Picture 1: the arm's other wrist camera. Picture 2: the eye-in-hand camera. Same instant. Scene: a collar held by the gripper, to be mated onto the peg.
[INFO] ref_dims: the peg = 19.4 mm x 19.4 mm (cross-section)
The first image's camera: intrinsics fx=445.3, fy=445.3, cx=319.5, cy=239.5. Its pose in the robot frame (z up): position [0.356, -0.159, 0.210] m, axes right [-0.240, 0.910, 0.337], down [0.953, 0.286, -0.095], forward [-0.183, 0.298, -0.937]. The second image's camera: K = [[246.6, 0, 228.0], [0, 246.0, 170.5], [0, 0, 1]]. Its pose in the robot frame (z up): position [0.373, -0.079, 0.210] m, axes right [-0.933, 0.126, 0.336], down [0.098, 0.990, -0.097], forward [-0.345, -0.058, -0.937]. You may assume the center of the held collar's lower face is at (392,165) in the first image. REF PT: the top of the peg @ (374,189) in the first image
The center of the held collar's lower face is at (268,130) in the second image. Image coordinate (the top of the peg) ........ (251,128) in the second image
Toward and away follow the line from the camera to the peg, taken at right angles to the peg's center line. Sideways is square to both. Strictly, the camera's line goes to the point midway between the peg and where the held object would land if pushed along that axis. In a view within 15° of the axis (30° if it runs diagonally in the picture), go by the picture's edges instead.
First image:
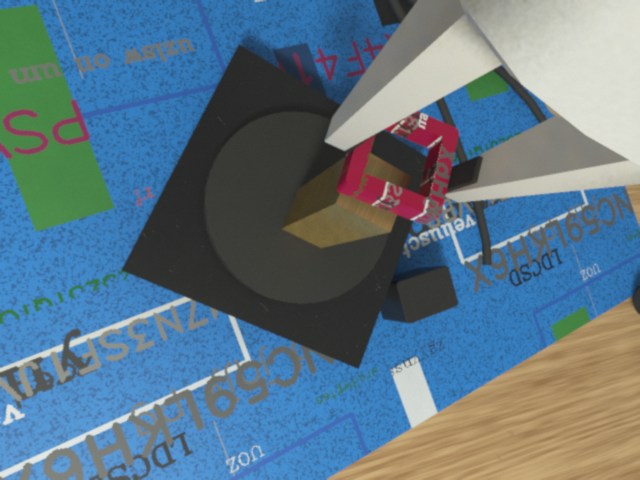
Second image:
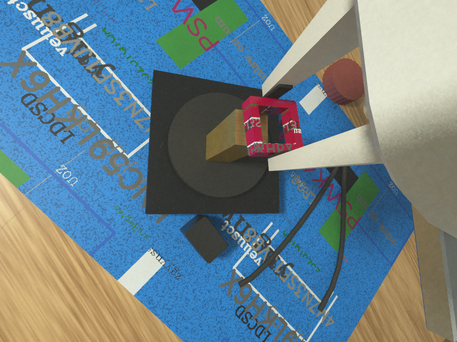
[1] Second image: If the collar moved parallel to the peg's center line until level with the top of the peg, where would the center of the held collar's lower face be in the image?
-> (265,132)
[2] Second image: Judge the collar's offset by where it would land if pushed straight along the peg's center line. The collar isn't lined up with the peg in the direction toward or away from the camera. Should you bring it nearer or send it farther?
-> Nearer
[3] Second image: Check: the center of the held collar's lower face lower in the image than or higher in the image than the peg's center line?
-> Lower
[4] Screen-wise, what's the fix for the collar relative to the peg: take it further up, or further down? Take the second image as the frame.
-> Take it further up on the screen.
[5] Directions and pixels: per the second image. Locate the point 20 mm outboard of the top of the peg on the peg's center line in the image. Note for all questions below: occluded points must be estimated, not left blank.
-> (270,117)
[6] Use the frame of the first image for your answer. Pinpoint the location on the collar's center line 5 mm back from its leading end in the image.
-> (400,158)
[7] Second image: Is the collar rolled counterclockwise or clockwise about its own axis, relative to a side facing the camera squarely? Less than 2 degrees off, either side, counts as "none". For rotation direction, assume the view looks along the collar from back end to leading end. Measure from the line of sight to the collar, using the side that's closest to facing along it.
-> Clockwise
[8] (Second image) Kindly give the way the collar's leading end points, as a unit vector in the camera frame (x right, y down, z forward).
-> [-0.40, 0.20, 0.90]
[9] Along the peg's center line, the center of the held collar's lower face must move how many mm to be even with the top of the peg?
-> 3.6 mm
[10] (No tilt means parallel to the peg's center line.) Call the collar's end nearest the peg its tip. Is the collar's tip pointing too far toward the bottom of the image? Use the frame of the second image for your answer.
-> Yes
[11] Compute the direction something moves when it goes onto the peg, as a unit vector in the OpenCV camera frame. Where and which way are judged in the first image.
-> [-0.34, 0.10, 0.94]
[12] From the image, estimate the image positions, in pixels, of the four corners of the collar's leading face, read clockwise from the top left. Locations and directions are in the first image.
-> (360,105), (445,140), (425,226), (335,191)
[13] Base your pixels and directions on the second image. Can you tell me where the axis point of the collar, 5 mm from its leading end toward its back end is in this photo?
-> (273,127)
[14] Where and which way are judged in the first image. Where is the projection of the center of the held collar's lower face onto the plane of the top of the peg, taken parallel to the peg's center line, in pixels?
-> (387,168)
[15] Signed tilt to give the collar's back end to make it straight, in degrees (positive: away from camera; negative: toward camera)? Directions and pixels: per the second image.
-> -6°
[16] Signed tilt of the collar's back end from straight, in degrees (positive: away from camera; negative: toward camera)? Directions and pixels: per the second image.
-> +6°
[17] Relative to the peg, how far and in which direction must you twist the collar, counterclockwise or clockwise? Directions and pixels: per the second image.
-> Twist it 5° clockwise.
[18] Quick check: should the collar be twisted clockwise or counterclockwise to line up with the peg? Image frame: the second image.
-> clockwise
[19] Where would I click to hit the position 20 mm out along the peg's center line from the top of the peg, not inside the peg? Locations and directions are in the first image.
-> (409,174)
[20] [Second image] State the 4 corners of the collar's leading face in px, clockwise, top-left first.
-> (241,103), (286,107), (294,156), (247,156)
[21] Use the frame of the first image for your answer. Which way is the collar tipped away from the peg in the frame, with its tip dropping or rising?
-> dropping
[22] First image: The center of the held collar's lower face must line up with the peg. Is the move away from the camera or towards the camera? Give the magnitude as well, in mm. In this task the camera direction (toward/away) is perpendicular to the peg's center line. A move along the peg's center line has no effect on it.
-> 7.0 mm towards
